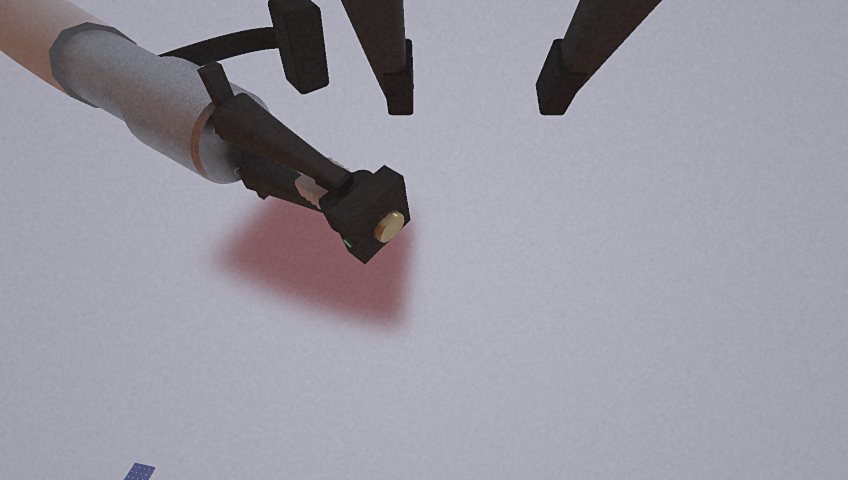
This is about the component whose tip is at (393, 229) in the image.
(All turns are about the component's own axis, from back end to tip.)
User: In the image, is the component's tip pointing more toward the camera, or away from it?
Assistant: Toward
